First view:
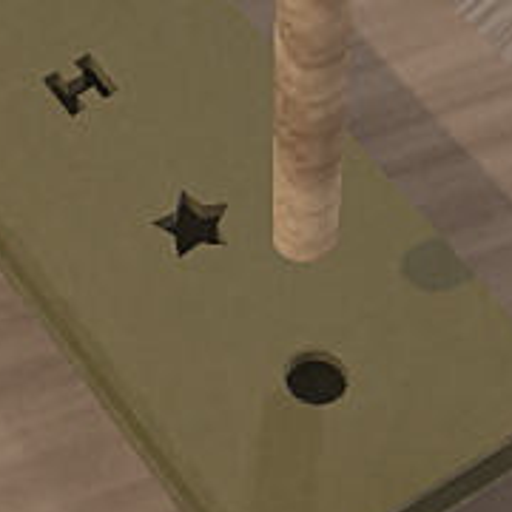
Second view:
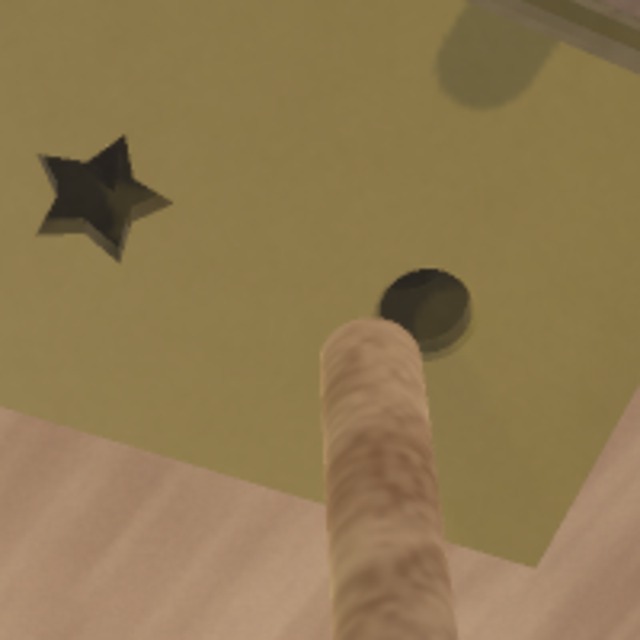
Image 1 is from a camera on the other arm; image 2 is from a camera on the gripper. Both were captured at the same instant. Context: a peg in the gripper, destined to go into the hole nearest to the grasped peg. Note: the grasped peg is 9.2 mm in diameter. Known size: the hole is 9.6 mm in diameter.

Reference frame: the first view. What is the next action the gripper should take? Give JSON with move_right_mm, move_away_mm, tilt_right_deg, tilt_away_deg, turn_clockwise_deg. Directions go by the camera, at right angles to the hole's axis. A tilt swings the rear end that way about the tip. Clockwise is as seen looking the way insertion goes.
{"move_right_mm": 5.1, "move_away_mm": -9.6, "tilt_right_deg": 4, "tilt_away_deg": -4, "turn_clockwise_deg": 0}
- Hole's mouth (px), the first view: (317, 375)
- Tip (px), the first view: (304, 235)
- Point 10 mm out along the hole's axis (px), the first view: (323, 340)
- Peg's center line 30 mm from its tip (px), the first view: (311, 75)
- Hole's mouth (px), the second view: (426, 314)
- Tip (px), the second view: (370, 363)
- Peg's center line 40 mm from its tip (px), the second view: (392, 609)
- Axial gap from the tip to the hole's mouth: 21.4 mm
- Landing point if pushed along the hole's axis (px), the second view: (342, 256)
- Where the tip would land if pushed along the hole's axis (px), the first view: (293, 318)
